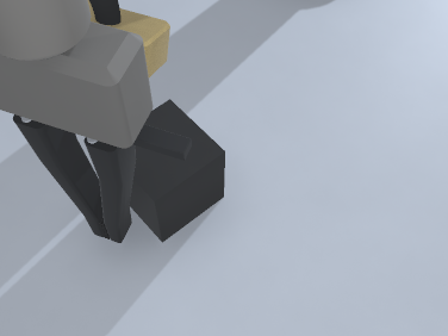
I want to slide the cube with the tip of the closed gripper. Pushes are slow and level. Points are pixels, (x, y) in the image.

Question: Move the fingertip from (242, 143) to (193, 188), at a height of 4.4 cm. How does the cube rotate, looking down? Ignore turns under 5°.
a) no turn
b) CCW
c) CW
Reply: c
